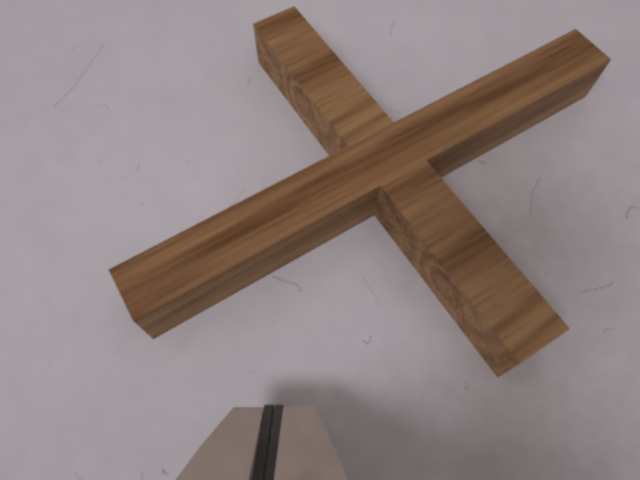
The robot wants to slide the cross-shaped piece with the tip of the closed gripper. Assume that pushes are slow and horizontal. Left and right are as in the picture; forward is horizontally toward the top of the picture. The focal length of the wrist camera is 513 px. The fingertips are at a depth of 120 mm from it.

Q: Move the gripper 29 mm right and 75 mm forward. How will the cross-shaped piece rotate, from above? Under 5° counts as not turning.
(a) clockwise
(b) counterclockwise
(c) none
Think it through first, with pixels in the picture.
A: The push goes from [274, 434] to [381, 166].
In the picture, it goes mostly up.
The center of mass is at [383, 169]. Projected to the push's height, it's at [385, 162].
The push's line passes through the center of mass.
Pushing up, through the center of mass, slides it with almost no turn.
Answer: c

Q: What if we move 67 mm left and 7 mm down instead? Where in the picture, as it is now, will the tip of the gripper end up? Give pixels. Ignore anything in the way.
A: [5, 437]
